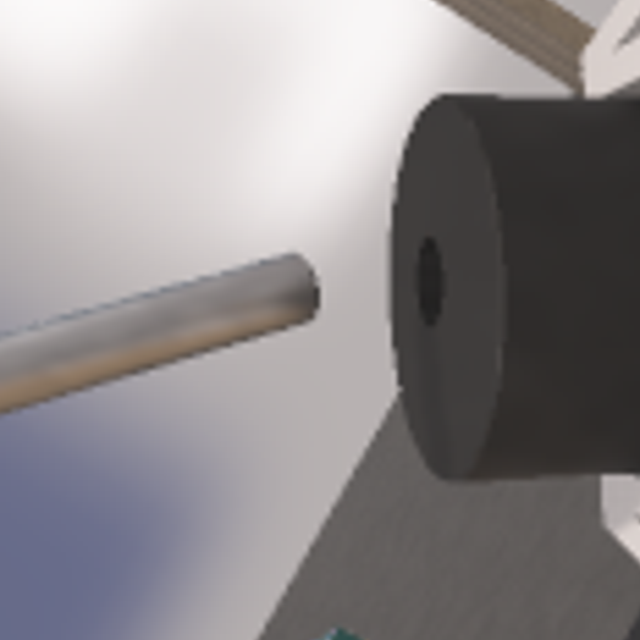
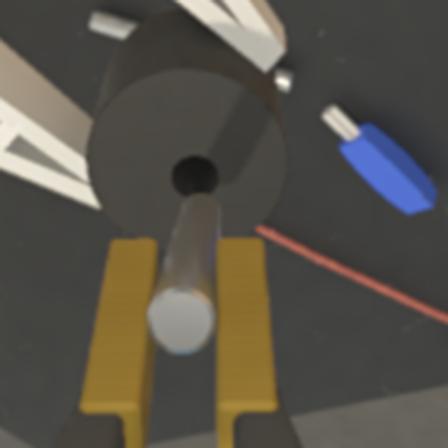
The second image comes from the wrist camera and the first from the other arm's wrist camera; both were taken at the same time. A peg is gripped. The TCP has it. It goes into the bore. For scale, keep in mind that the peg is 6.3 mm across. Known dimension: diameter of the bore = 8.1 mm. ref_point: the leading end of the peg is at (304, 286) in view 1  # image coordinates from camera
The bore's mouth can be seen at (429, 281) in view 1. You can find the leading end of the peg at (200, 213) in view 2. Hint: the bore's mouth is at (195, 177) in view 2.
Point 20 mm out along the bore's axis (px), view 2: (192, 237)
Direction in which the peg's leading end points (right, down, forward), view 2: [0.02, -0.14, 0.99]
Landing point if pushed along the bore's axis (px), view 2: (201, 182)
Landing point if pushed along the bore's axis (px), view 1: (425, 283)

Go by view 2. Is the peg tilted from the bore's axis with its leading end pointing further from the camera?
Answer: Yes

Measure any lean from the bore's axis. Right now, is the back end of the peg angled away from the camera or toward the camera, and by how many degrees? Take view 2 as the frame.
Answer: Toward the camera, 19 degrees

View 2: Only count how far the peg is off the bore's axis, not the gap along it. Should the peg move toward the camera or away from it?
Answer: toward

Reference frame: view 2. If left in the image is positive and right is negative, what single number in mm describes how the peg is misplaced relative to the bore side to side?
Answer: -1 mm

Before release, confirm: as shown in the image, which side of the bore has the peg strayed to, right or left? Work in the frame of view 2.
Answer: Right

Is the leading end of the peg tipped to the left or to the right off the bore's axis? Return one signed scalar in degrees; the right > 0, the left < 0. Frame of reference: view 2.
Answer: 1

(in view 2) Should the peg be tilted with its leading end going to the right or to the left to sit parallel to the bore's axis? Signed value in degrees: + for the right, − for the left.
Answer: -1

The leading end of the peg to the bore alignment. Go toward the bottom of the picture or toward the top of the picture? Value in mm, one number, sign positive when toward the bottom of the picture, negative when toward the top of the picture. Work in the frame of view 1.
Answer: 0

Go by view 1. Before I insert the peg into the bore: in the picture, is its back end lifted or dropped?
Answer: Dropped
